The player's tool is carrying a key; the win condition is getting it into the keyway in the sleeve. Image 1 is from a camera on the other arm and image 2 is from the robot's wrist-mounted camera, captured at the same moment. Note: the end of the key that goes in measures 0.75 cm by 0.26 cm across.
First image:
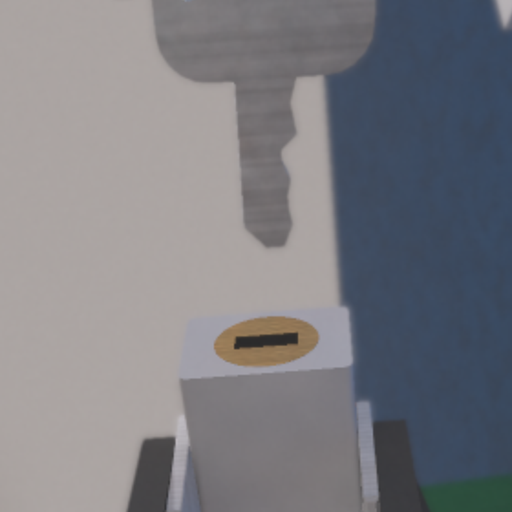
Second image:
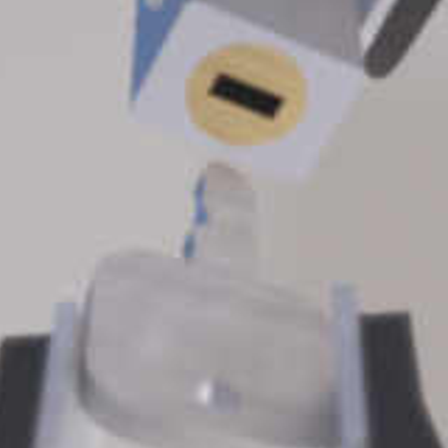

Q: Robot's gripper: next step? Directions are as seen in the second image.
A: Swing the key's rear end 6.0° farther from the camera, pivoting on its tip. Roll it 6.6° clockwise, as seen from its rear end. Move the key 3.2 mm right and 1.3 mm closer to the camera. Then push it straight in.
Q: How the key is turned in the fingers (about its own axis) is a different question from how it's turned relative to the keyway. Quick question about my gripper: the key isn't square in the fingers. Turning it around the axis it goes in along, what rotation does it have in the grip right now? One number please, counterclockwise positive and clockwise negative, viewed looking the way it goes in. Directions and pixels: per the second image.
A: -23.9°
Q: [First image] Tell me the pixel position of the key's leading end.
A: [274, 242]
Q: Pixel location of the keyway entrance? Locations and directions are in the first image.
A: [266, 340]
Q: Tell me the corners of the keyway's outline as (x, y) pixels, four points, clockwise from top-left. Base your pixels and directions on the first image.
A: [235, 337], [298, 332], [298, 344], [233, 349]
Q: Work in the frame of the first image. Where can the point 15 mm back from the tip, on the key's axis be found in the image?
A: [269, 126]
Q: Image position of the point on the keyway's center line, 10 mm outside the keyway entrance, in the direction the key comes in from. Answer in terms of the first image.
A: [258, 269]
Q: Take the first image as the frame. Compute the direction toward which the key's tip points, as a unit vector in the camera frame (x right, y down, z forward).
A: [0.02, 0.78, 0.63]
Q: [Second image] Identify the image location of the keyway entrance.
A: [246, 96]
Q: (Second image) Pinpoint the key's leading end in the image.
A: [218, 172]
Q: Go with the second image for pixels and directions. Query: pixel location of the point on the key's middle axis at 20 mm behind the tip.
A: [215, 279]
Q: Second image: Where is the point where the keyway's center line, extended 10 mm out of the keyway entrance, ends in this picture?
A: [247, 149]
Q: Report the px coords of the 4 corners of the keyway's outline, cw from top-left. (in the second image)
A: [219, 70], [286, 98], [273, 120], [206, 93]
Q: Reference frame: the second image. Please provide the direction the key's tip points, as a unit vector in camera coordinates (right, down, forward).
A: [0.00, -0.60, 0.80]
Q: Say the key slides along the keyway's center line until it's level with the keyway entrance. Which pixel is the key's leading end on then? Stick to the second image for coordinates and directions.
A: [217, 106]
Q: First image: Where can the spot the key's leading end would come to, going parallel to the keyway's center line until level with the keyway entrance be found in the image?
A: [284, 330]
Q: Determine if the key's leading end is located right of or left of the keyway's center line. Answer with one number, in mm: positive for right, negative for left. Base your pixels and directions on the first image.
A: +2.4
